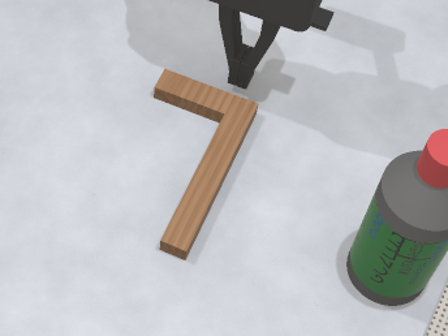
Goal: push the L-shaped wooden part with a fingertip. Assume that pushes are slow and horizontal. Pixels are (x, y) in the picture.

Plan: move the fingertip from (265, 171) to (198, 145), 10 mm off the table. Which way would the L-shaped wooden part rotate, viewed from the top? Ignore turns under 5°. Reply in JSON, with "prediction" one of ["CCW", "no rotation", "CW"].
{"prediction": "no rotation"}
